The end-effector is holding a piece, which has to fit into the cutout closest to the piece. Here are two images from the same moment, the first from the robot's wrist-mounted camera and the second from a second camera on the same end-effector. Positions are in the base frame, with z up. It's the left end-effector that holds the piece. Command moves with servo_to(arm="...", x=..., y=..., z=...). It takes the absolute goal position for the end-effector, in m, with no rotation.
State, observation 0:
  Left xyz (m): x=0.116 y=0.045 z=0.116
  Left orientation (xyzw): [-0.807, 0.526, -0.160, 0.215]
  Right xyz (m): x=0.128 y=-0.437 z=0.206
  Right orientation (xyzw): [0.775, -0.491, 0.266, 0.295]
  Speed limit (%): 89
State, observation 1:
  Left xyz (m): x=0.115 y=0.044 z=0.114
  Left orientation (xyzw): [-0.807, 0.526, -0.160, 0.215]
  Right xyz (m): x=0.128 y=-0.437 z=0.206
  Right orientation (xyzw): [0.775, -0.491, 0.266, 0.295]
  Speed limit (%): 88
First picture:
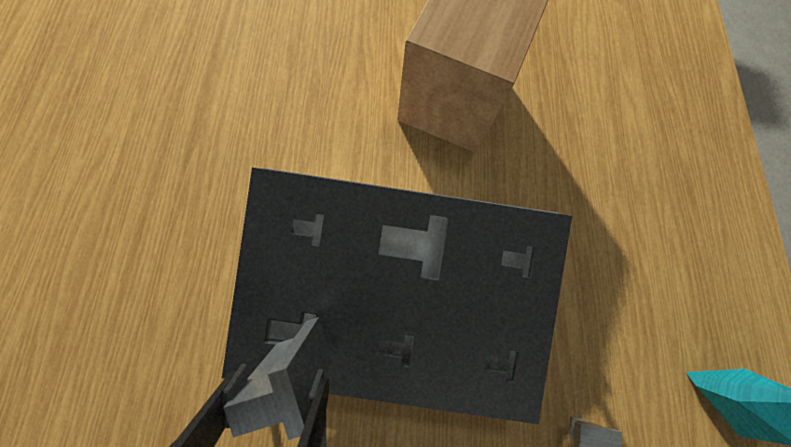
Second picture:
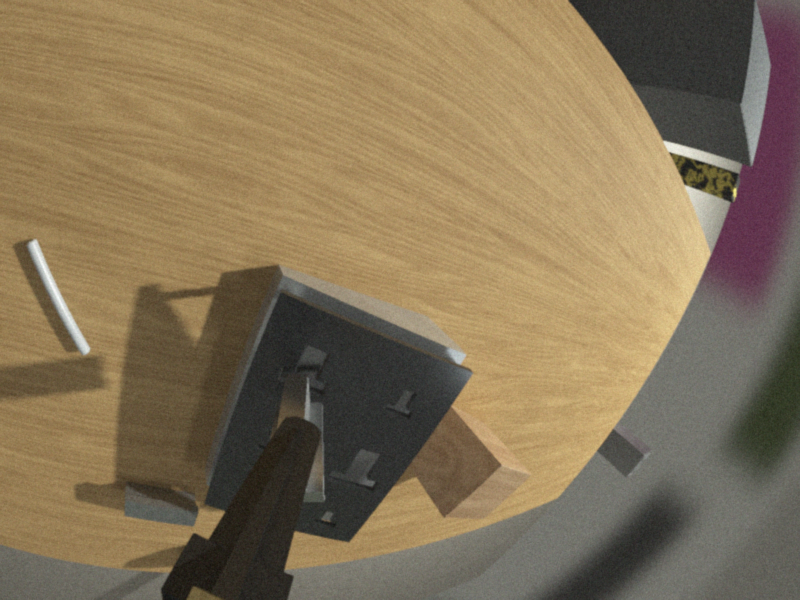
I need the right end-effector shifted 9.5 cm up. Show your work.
Now at x=0.128 y=-0.437 z=0.206
Move by x=0.000 y=0.000 z=0.095
x: 0.128 + 0.000 = 0.128
y: -0.437 + 0.000 = -0.437
z: 0.206 + 0.095 = 0.301
Final answer: servo_to(arm="right", x=0.128, y=-0.437, z=0.301)
